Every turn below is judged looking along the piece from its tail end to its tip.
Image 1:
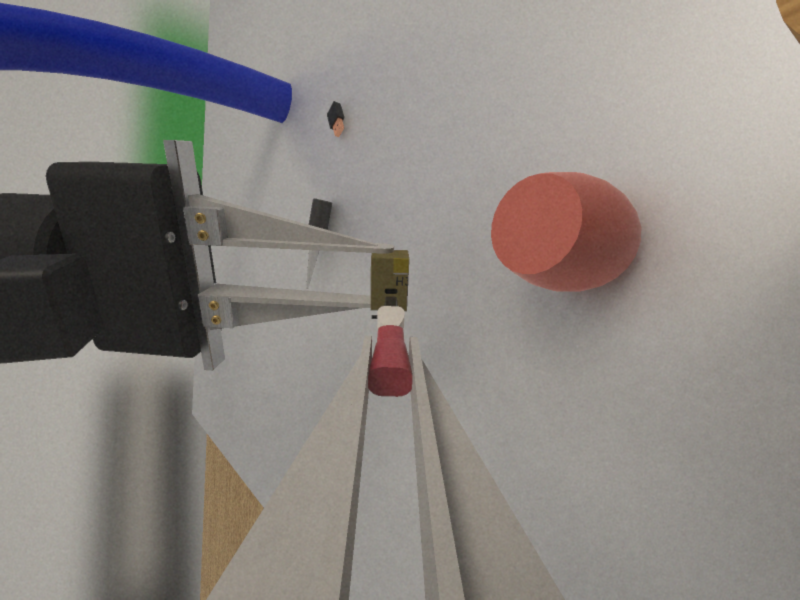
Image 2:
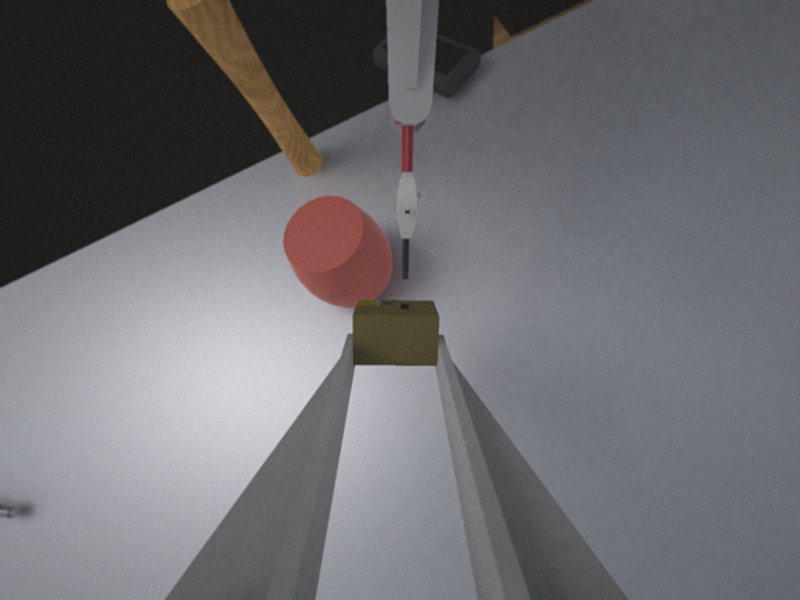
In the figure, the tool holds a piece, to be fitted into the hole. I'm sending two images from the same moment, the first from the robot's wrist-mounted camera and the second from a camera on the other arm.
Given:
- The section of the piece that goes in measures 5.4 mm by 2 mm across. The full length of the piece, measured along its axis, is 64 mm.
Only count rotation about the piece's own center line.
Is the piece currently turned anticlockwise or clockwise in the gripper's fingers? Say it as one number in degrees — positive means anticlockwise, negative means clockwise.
0
